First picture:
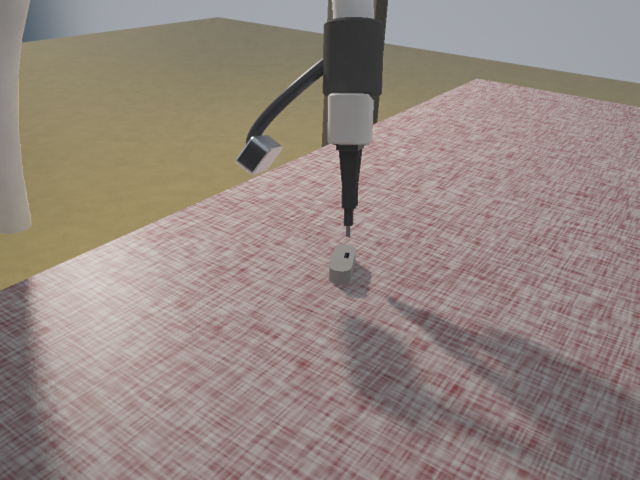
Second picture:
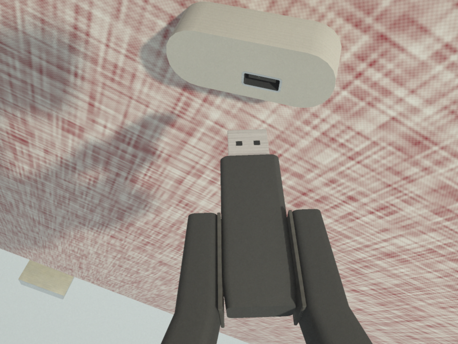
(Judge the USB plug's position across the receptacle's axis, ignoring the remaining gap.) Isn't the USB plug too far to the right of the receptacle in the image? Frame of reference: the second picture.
Yes
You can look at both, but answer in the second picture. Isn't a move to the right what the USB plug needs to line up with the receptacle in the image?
No
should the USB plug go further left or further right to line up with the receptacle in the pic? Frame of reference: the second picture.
further left
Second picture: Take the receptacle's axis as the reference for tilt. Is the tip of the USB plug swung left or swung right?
It's swung left.
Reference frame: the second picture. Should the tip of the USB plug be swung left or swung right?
It should be swung right.
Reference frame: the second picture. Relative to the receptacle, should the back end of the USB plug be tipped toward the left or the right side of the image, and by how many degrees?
Toward the left side, 16 degrees
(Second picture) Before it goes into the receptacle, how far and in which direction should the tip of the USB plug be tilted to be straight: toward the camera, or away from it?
8° toward the camera
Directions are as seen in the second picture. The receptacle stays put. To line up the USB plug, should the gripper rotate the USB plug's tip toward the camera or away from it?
Rotate the tip 8° toward the camera.
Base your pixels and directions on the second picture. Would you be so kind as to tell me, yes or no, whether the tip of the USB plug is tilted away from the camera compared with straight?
Yes
